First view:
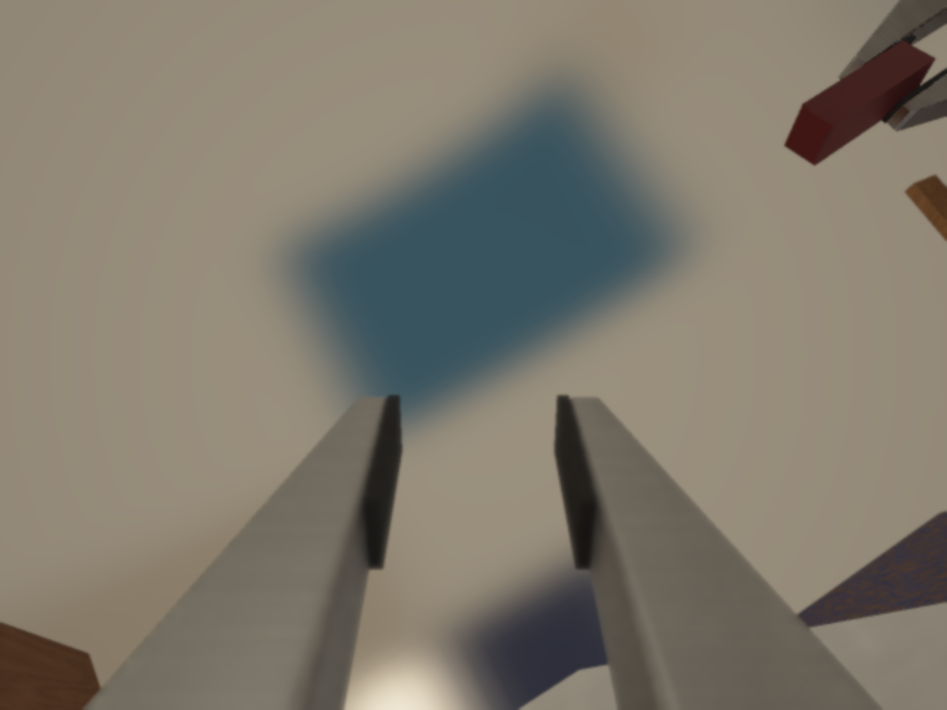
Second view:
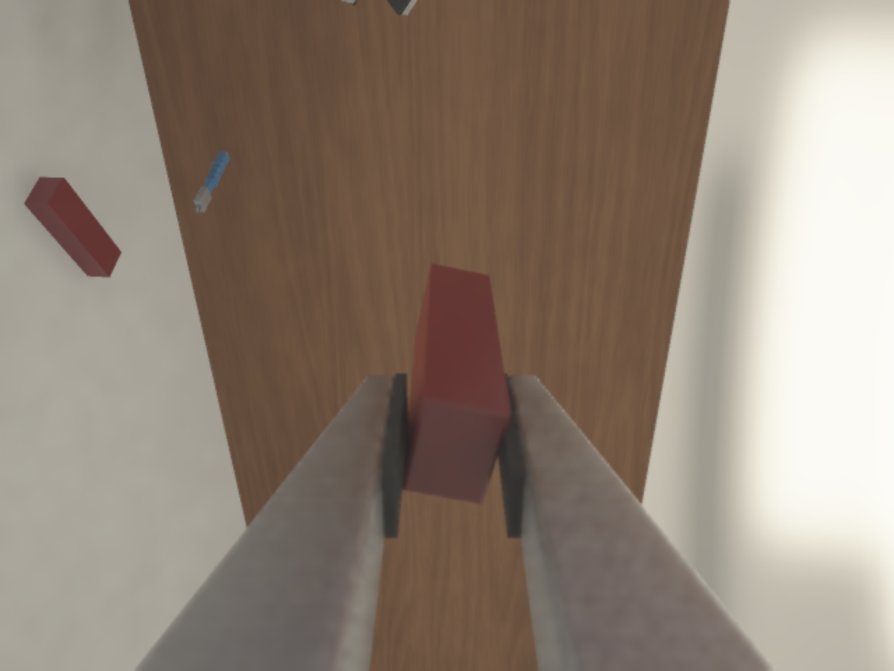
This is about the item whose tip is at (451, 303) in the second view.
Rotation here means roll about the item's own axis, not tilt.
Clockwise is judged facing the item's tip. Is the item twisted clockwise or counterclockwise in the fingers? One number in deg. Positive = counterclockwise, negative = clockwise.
12
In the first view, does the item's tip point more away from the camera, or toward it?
toward
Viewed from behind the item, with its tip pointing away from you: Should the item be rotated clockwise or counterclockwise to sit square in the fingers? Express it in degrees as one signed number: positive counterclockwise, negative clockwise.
12
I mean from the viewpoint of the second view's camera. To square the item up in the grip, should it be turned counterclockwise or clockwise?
counterclockwise
